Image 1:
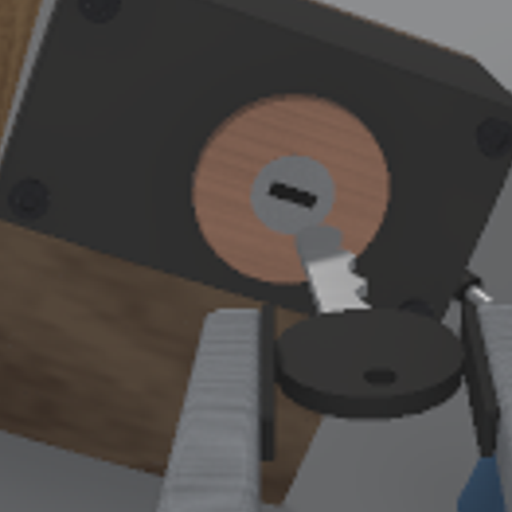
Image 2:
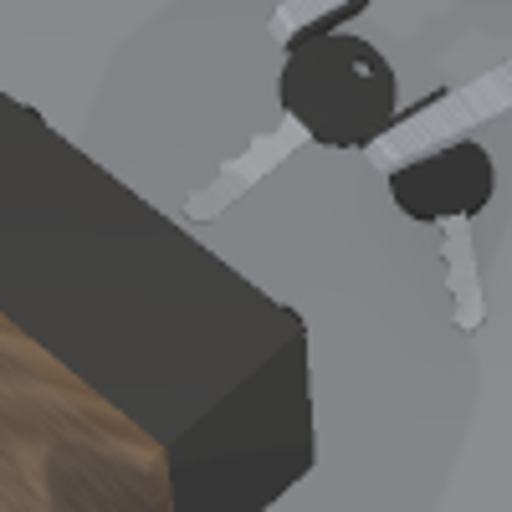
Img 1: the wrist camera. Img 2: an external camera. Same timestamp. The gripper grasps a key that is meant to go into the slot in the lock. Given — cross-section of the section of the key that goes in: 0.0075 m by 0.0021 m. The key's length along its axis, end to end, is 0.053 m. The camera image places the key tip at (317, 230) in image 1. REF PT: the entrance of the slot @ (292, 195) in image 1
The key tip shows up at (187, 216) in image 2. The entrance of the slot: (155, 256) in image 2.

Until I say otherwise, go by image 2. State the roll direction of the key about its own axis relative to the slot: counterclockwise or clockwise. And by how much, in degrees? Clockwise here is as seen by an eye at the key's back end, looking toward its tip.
Counterclockwise, 22°

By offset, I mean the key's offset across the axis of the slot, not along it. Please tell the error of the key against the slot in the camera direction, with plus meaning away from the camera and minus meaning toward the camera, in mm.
+2.1 mm

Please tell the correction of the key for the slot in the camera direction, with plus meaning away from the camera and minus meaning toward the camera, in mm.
-2.1 mm

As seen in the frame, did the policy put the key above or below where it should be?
Above

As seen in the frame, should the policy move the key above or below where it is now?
Below

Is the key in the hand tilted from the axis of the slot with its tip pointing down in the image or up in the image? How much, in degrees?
0°
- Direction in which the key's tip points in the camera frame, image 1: [-0.12, -0.22, 0.97]
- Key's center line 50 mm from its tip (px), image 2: (367, 65)
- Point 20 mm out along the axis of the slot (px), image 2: (230, 193)
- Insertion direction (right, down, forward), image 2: [-0.71, 0.59, -0.38]
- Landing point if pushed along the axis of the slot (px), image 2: (146, 250)
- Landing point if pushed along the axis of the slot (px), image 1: (306, 204)
